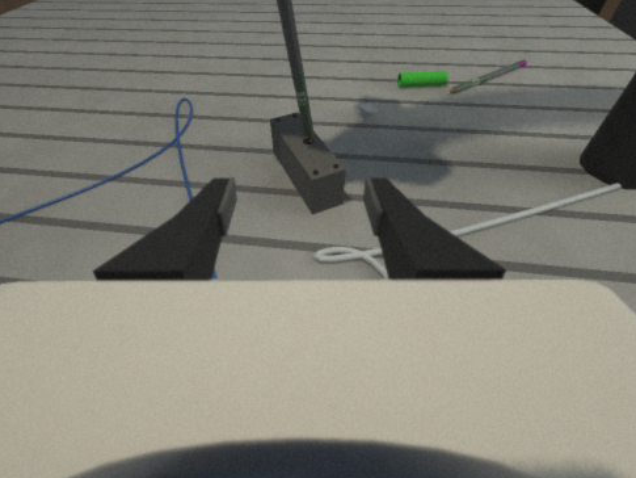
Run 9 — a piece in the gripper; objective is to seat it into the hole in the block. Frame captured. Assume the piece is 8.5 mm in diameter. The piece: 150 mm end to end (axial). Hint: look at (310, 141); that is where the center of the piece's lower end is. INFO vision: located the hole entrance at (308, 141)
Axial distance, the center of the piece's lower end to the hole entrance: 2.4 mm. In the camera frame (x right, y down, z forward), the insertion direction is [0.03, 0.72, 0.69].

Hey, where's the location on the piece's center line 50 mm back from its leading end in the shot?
(301, 92)
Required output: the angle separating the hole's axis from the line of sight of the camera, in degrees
54°
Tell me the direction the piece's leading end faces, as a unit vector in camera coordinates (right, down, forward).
[0.15, 0.57, 0.81]
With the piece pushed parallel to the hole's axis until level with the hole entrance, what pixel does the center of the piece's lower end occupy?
(310, 143)
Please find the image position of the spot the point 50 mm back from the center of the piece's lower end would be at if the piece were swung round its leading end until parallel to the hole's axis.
(309, 84)
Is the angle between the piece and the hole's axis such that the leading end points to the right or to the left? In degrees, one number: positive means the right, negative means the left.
7
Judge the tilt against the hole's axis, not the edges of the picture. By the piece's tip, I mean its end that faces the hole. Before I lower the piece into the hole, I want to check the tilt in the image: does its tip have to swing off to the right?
No
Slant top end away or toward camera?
away
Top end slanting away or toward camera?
toward
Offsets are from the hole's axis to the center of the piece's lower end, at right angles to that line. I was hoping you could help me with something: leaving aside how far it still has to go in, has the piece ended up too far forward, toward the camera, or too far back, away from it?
forward
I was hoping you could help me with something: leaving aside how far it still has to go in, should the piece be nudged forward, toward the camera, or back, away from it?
back
